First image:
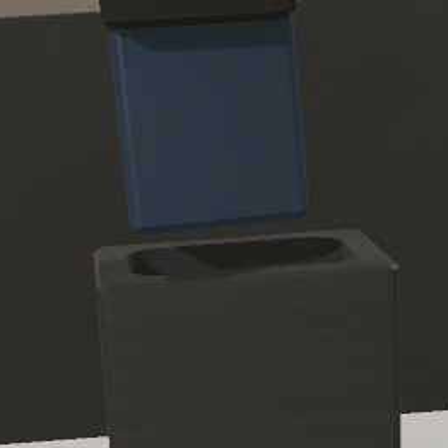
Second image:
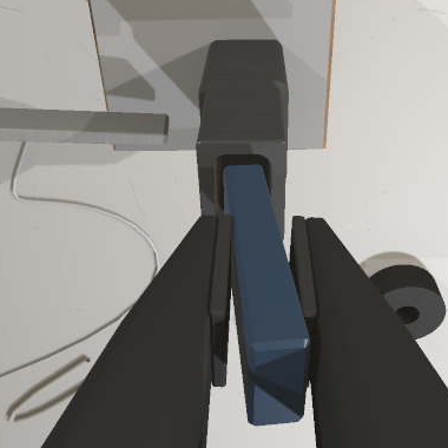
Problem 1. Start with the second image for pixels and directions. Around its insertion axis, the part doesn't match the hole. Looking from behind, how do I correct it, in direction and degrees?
Counter-clockwise by 2°
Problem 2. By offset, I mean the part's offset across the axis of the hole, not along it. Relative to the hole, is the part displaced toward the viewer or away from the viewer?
Toward the viewer
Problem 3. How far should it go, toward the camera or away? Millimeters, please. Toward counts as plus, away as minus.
-1.7 mm
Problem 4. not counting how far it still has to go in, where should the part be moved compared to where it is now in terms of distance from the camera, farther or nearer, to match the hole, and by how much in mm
farther, 1.7 mm
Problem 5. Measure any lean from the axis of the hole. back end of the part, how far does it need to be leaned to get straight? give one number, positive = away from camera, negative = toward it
+2°
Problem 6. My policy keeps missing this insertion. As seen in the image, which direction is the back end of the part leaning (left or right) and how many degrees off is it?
Right, 7 degrees
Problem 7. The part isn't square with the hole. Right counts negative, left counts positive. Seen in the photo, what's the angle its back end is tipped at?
-7°
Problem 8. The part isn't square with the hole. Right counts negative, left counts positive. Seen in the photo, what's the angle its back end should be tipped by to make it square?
7°
